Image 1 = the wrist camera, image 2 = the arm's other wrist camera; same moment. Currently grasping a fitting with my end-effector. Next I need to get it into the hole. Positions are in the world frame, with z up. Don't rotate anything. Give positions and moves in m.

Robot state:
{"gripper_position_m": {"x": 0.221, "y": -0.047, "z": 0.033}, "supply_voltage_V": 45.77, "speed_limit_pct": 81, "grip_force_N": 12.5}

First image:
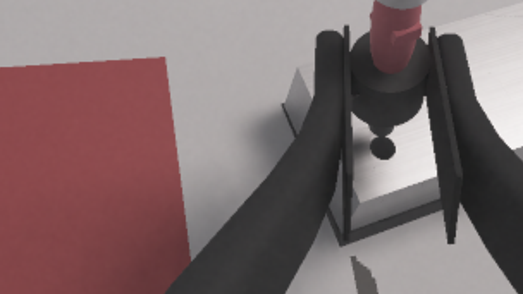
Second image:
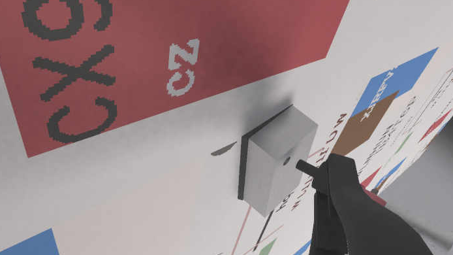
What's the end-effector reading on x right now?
0.221 m
